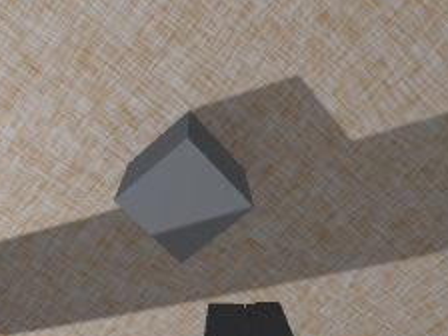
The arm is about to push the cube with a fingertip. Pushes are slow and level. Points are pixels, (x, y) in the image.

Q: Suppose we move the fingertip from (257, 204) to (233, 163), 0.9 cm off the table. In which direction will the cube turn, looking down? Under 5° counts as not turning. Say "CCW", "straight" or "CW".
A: CCW
